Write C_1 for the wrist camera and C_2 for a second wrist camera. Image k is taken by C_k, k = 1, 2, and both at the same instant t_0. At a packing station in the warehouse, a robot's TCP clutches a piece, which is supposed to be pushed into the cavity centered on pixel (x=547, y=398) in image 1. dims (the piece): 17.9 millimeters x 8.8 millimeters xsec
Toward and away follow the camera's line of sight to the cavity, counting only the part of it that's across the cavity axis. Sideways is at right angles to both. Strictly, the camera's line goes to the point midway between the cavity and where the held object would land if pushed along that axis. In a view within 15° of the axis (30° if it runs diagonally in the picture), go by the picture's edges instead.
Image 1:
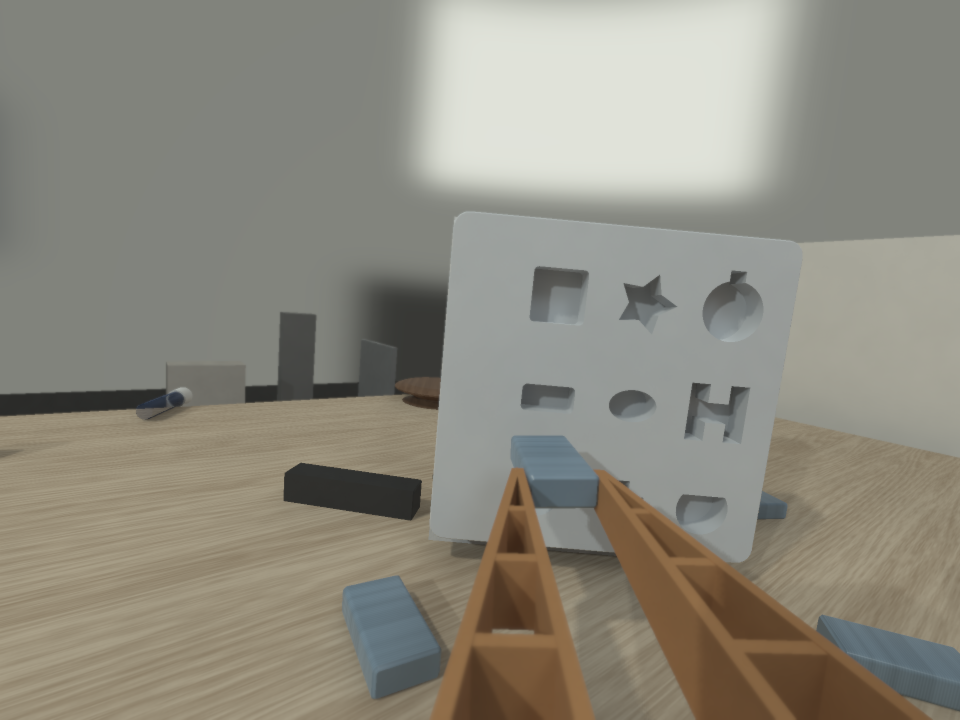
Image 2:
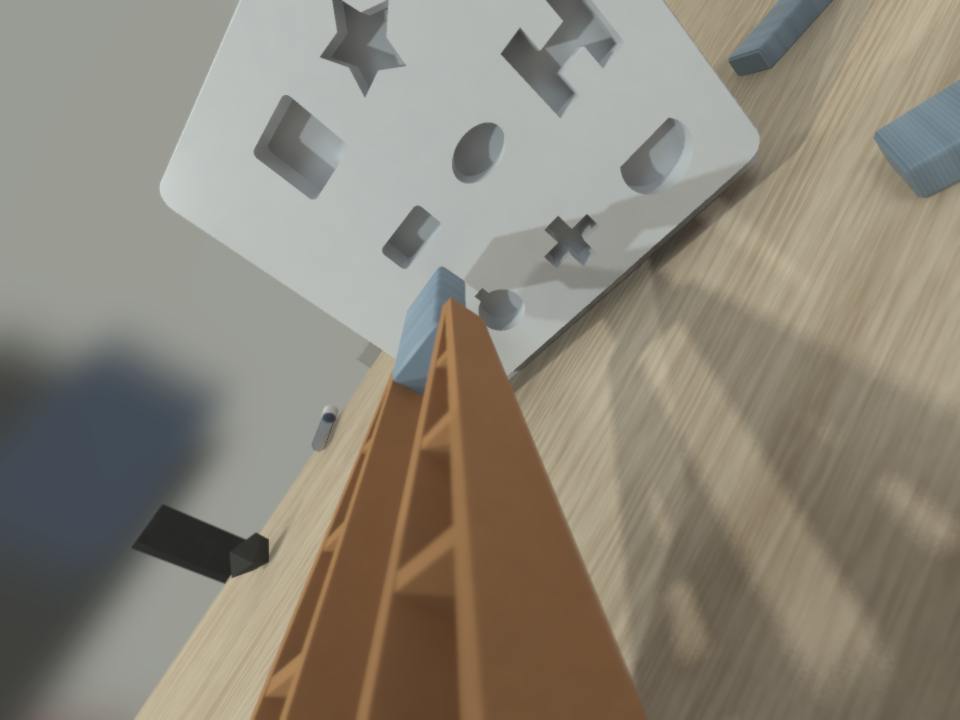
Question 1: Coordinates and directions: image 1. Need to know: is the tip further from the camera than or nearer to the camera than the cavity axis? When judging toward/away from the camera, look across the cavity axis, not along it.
Further
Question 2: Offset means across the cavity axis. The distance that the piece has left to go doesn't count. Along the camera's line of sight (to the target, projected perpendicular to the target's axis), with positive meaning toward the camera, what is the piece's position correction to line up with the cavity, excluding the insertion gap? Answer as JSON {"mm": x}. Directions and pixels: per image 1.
{"mm": 9}
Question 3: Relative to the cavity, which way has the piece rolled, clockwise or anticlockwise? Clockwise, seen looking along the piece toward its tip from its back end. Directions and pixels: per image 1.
Anticlockwise
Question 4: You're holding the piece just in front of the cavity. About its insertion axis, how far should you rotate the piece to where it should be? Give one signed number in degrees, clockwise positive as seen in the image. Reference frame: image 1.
+4°
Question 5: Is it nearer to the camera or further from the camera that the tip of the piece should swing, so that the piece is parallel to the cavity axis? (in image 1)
Further
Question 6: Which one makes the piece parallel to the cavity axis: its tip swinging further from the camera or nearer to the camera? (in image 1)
Further
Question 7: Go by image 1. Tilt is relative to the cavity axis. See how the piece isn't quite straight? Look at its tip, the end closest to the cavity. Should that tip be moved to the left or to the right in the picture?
Right
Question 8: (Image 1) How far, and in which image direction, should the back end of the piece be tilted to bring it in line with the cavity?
3° to the left
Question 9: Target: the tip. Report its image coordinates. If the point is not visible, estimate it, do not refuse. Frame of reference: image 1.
(538, 447)
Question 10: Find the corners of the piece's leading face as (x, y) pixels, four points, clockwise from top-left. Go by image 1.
(513, 437), (563, 437), (562, 458), (512, 458)
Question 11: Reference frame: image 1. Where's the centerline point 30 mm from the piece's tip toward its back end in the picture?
(560, 486)
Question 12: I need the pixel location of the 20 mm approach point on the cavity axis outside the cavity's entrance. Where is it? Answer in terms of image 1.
(558, 412)
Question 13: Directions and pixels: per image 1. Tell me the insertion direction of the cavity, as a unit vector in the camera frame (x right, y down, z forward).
[0.00, -0.12, 0.99]
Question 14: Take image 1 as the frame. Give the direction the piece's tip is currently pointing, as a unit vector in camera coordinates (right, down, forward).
[-0.06, -0.14, 0.99]
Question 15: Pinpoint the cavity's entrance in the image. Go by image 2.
(411, 238)
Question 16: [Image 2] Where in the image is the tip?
(435, 297)
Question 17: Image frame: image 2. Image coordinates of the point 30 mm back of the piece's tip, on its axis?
(429, 352)
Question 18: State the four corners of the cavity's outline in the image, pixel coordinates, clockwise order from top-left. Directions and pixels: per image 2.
(416, 202), (443, 225), (405, 271), (379, 251)
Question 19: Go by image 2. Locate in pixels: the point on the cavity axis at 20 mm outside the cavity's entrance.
(400, 264)
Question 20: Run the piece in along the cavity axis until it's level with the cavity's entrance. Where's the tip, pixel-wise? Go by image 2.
(439, 276)
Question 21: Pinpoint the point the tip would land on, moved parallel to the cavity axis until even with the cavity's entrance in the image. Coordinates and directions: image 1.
(532, 435)
